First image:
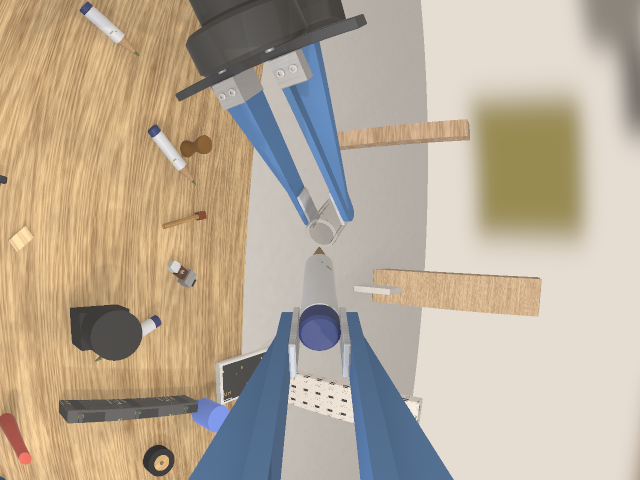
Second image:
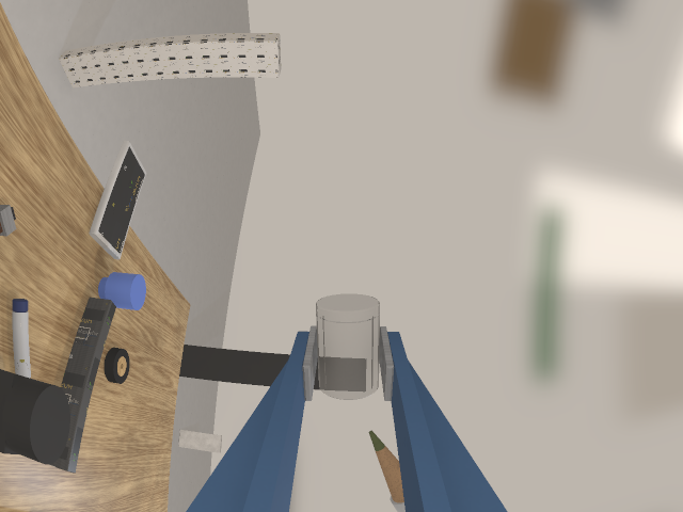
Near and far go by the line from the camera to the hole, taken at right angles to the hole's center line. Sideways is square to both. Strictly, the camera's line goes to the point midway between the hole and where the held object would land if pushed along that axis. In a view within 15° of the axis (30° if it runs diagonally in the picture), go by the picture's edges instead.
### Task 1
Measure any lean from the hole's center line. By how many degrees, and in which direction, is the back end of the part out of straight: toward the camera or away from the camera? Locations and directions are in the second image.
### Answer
11°, toward the camera

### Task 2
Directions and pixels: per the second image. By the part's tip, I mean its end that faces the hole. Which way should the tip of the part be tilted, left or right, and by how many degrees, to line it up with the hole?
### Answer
Right, 27 degrees

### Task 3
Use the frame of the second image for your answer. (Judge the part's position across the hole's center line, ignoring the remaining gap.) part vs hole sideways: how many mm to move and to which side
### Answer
7.9 mm, left

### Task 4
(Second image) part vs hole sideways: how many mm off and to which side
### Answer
7.9 mm, right

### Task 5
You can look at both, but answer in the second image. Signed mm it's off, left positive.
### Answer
-7.9 mm

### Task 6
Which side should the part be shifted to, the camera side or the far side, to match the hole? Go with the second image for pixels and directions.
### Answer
The far side, 1.2 mm.

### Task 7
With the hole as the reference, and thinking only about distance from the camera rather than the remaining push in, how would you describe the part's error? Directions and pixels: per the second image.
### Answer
Closer to the camera than the target

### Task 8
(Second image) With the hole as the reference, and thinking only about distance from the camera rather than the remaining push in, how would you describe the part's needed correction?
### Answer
Further from the camera
